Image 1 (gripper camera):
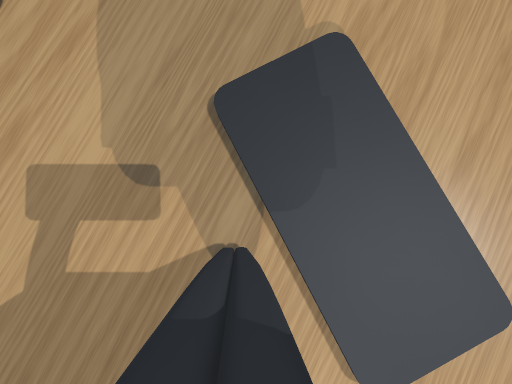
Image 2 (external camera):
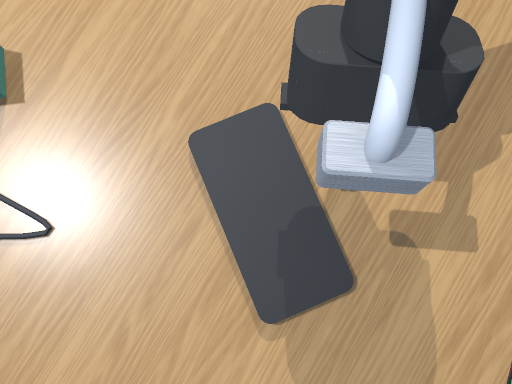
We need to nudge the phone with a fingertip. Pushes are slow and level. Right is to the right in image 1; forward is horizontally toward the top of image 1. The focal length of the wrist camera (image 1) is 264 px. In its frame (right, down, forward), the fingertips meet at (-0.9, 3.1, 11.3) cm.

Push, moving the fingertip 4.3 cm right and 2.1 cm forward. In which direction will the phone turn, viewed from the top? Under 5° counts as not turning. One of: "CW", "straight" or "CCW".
straight
